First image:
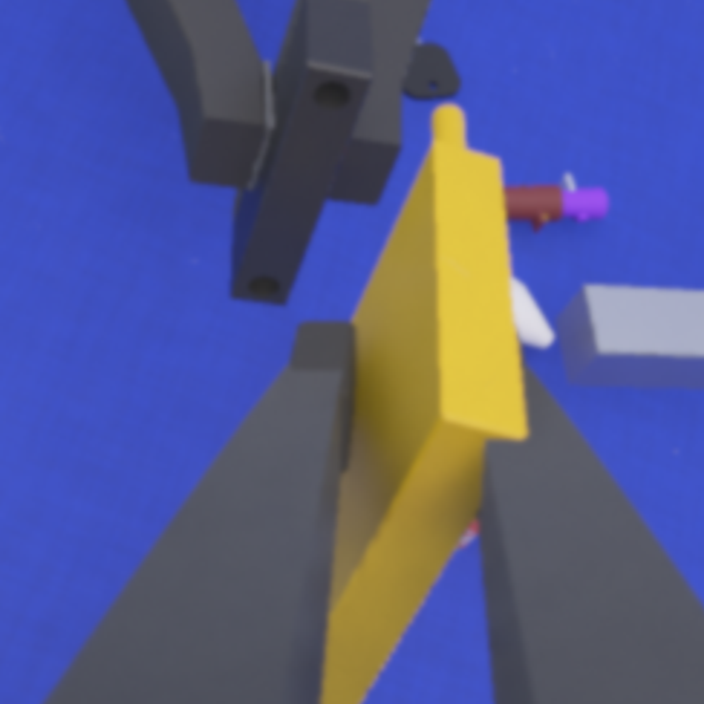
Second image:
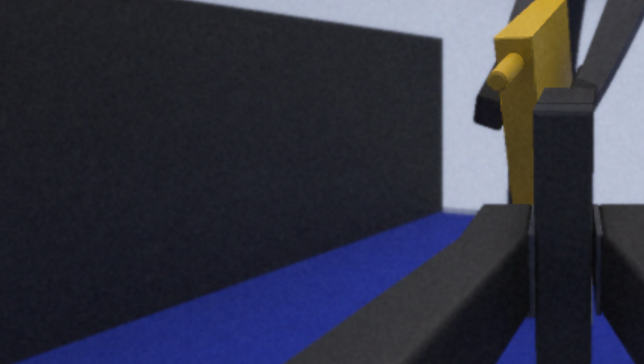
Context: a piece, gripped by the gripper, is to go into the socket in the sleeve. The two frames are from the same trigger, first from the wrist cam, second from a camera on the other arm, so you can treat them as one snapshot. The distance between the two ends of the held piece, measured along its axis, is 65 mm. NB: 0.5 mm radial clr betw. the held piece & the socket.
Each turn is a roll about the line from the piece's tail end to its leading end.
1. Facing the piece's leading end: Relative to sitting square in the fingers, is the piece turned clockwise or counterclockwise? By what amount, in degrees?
Counterclockwise, 20.2 deg
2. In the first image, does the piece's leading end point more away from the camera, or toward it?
Away
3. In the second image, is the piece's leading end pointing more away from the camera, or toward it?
Toward
